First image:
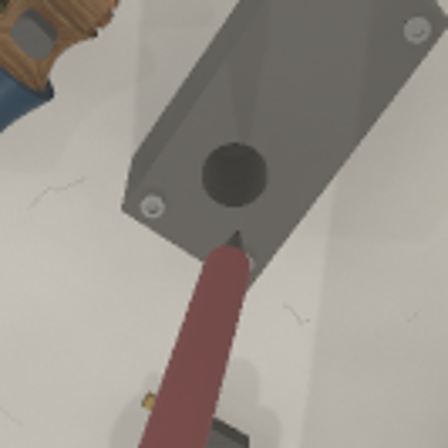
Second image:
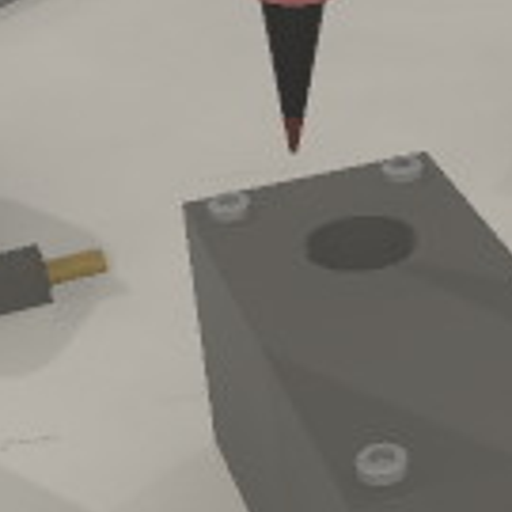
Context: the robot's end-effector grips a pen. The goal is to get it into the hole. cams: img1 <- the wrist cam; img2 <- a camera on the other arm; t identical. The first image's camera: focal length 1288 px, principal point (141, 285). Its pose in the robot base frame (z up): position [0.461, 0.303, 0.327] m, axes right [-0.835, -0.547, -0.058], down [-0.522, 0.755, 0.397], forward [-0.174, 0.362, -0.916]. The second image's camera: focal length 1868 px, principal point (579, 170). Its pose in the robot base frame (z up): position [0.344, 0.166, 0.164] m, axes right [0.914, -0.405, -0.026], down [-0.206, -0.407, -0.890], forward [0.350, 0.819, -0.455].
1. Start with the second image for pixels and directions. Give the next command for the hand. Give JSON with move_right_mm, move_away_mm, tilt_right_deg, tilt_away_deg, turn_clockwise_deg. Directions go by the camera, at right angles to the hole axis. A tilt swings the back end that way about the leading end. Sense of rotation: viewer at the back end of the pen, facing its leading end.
{"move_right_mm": 7.8, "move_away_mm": -5.8, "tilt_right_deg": -5, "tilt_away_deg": -4, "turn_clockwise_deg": 0}
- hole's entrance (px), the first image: (234, 175)
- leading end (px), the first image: (238, 232)
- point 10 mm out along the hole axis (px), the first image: (235, 189)
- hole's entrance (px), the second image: (360, 242)
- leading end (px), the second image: (293, 152)
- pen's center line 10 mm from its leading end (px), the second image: (293, 82)
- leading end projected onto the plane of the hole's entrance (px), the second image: (301, 228)
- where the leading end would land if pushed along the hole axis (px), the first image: (237, 214)
